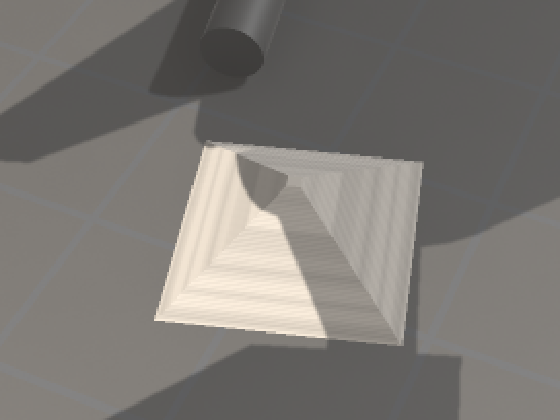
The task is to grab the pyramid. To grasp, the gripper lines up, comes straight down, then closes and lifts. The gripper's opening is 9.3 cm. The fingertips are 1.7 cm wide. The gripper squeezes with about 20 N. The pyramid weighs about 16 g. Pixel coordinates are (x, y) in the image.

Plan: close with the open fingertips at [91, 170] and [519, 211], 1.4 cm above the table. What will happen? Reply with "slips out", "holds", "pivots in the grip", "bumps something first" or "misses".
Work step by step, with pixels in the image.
Way in: clear.
The fingers overlap it by 0.5 cm from their tips.
They meet a corner or a slope.
That's too steep for friction to hold.
Answer: slips out
